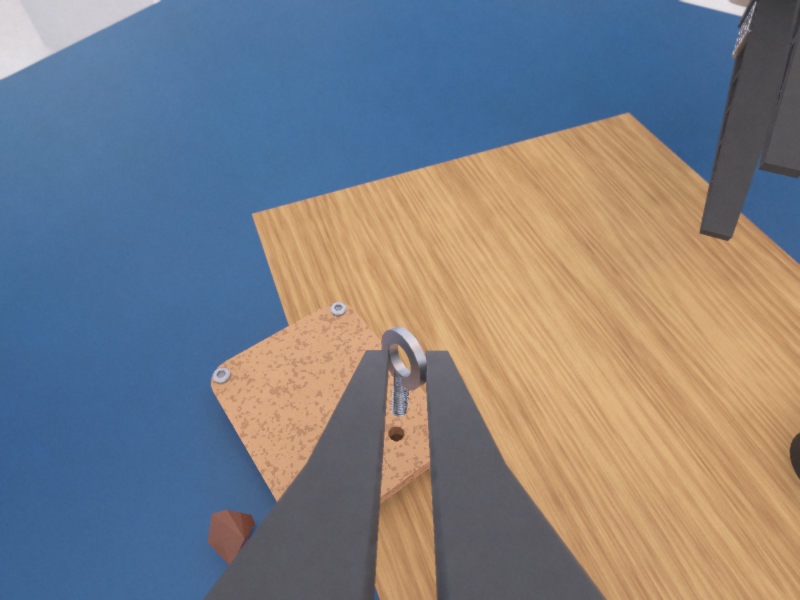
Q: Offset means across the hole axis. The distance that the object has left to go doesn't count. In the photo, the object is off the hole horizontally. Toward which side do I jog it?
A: The left side
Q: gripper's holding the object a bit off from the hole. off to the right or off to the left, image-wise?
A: to the right
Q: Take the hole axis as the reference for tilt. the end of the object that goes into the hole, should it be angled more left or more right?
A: right
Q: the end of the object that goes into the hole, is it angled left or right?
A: left
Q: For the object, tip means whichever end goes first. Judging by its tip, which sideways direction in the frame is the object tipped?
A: Left
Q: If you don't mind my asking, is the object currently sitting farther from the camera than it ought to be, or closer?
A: closer
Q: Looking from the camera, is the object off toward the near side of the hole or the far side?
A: Near side
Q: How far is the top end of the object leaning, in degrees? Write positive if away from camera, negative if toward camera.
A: +15.0°
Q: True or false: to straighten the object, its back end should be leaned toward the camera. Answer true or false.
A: true
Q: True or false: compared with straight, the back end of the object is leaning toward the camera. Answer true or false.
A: false
